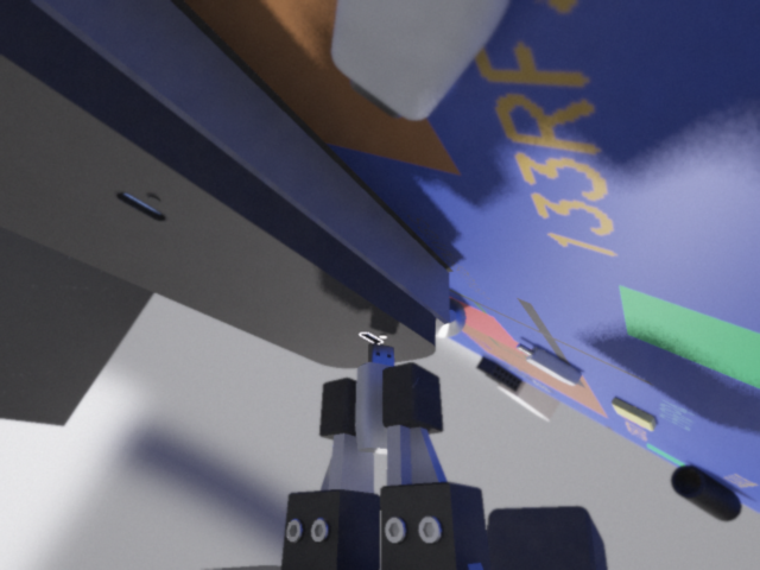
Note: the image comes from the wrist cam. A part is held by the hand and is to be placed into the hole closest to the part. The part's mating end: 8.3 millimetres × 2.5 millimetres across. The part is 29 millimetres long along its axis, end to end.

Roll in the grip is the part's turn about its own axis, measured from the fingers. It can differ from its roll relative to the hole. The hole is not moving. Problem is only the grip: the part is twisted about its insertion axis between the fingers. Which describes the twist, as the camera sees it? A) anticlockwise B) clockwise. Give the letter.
A
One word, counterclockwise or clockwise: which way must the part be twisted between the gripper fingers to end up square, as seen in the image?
clockwise
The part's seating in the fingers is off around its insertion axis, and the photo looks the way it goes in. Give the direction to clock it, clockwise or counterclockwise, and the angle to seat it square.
clockwise, 27°
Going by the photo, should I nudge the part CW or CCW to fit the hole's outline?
Nudge it 27° CW.
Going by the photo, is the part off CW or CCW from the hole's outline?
It's off 27° CCW.
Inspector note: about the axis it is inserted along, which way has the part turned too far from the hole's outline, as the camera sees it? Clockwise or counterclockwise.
counterclockwise
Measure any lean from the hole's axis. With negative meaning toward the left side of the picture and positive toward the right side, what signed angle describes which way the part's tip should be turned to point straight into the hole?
+4°
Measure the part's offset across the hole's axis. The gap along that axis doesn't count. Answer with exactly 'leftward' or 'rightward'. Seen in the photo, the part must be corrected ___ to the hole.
leftward
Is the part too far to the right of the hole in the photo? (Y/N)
Y
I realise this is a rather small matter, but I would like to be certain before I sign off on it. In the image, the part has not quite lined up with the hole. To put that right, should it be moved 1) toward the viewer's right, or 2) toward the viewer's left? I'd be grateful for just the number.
2
